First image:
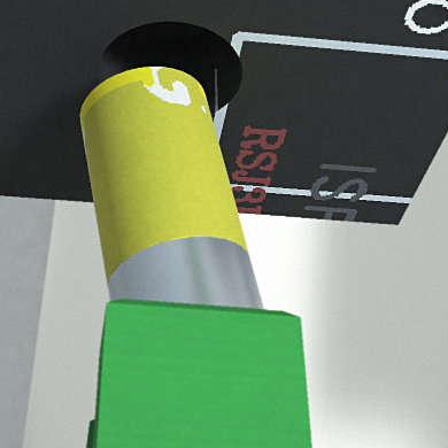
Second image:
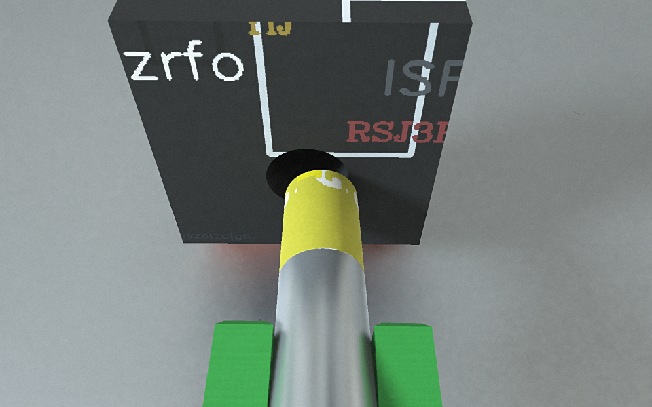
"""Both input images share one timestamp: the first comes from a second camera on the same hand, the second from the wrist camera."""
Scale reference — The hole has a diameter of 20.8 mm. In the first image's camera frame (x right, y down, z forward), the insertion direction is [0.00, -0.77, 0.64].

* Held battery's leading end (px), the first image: [143, 108]
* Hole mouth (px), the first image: [170, 75]
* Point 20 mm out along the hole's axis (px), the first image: [168, 186]
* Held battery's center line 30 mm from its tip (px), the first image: [183, 290]
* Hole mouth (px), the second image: [307, 178]
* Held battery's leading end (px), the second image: [321, 198]
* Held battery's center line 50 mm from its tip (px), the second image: [322, 369]
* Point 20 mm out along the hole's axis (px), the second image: [304, 242]
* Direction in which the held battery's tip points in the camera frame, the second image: [-0.01, -0.63, 0.78]
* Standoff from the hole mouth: 3.7 mm
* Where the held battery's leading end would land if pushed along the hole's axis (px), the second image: [321, 187]
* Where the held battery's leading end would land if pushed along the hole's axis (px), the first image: [143, 90]
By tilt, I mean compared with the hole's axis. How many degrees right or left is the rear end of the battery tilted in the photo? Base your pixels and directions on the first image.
11° right.
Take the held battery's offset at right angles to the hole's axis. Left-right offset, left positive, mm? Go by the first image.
3.8 mm
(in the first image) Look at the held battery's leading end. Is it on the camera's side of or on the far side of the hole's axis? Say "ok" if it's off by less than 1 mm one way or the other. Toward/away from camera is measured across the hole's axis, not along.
Far side
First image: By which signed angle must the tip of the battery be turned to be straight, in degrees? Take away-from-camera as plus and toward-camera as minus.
+2°
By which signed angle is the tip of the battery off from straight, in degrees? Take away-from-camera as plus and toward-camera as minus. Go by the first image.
-2°
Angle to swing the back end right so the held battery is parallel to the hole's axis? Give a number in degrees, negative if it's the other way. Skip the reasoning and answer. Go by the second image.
-1
